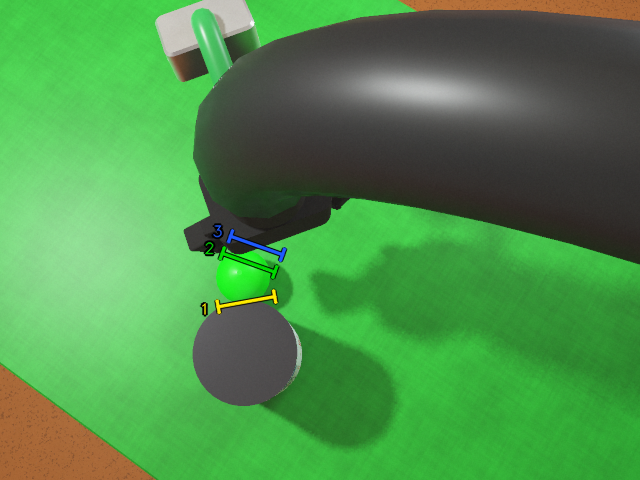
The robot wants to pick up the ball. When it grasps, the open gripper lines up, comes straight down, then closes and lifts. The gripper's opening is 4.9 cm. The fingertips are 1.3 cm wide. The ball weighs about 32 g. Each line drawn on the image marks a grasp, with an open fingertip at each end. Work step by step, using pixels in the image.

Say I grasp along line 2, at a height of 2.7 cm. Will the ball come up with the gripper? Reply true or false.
Open fingertips: [222, 253] and [274, 272]
Way in: clear.
The fingers overlap it by 1.9 cm from their tips.
Width at the pads: 4.3 cm
Once gripped, the pads press on it about 20° from head-on.
Weight: about 32 g
Center of mass: [243, 276], 1.3 cm horizontally from the middle of where it's gripped
The pads can hold that.
Answer: true
